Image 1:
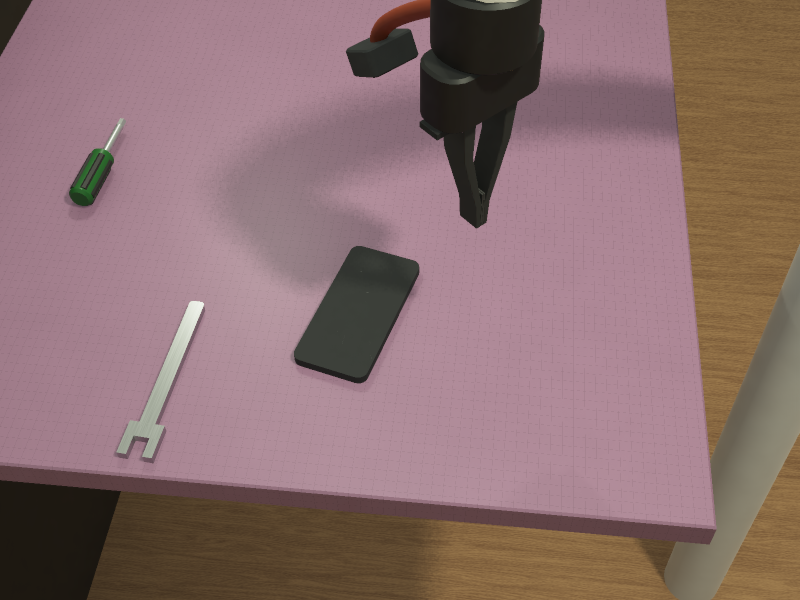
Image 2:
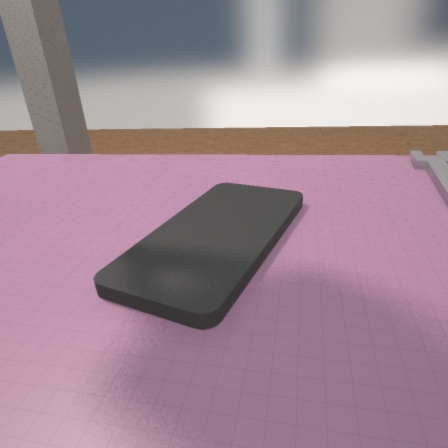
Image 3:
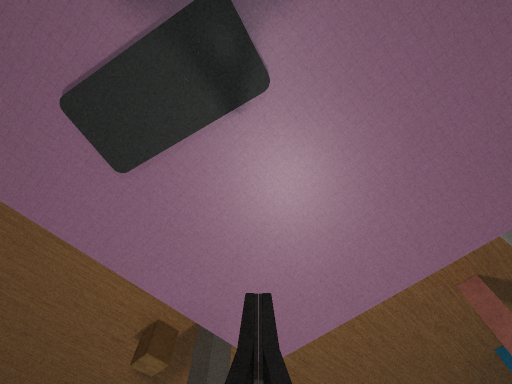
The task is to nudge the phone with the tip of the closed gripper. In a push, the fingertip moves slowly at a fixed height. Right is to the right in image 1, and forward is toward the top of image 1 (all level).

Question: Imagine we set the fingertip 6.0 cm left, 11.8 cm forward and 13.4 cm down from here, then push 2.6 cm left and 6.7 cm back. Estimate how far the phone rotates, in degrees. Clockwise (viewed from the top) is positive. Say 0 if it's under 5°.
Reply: 0
